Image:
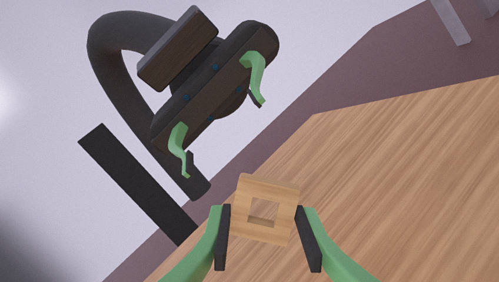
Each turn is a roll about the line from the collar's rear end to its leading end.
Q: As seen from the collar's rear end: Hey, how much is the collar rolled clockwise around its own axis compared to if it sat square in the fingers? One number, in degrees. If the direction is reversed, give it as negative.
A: 10
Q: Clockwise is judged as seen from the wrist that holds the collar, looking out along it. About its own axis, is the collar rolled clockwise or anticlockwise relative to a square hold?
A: clockwise
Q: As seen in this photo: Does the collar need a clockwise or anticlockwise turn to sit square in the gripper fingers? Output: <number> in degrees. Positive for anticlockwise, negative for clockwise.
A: 10
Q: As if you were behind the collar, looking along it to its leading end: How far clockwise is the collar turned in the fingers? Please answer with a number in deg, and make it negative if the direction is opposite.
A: 10
